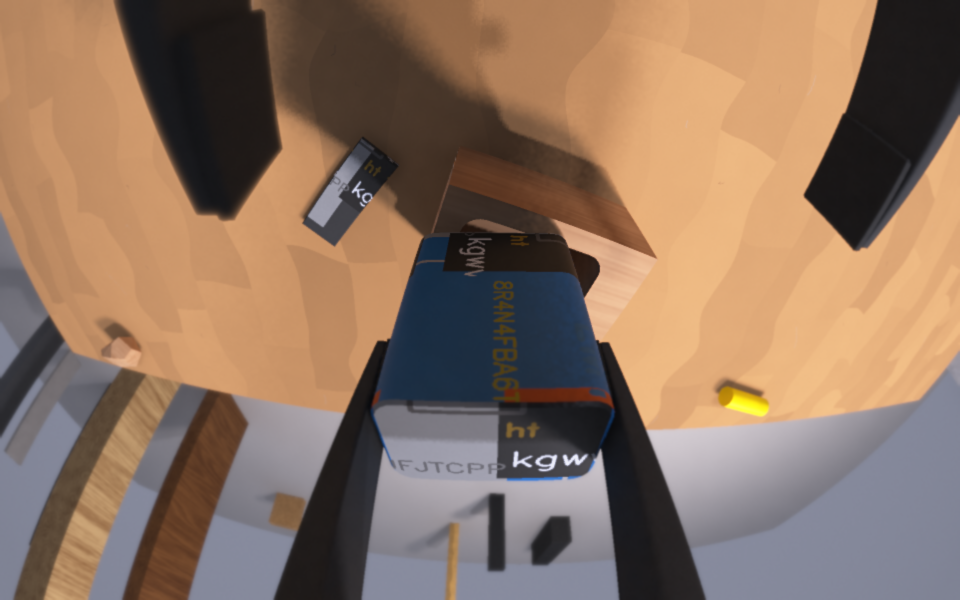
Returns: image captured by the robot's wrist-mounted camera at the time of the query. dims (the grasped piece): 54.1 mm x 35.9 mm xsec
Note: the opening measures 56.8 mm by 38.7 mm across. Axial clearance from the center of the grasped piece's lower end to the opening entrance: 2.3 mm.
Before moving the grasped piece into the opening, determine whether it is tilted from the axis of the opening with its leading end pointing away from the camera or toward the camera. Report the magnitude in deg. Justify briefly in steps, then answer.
Leading end at [493, 273]
50 mm back along its center line: [492, 373]
If it were straight, that would be at [492, 375]
The difference has a component of 2.7 px toward the camera
At about 2.3 px/mm, that's 2.7 / 2.3 = 1.2 mm
Its rear end leans asin(1.2 / 50) = 1° that way, so its leading end points away from the camera
=> away, 1°

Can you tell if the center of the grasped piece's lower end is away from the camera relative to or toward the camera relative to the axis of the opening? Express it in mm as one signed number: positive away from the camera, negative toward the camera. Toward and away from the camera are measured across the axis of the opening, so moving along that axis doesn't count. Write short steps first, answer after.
Leading end at [493, 273], opening at [520, 278]
Gap along the axis ≈ 2.3 mm
Pushed straight in, it lands at [493, 270]
Its miss has a component of 9.5 px toward the camera
Scale that way ≈ 2.12 px/mm
Offset = 9.5 / 2.12 = 4.5 mm
=> -4.5

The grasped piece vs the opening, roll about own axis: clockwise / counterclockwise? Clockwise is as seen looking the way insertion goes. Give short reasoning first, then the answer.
Across its leading end, its midline runs from [424, 273] to [562, 274]
Matched to the opening, that would run from [426, 253] to [555, 292]
So it's rolled about 20° counterclockwise
=> counterclockwise
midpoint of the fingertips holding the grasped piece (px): [493, 359]
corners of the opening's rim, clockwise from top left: [466, 213], [607, 261], [563, 330], [437, 295]
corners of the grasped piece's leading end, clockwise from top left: [420, 234], [566, 234], [557, 309], [429, 308]
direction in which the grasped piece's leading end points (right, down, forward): [0.02, -0.61, 0.79]
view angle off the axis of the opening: 36°
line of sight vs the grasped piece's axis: 34°
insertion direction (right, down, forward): [0.02, -0.63, 0.77]
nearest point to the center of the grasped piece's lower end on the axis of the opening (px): [521, 281]
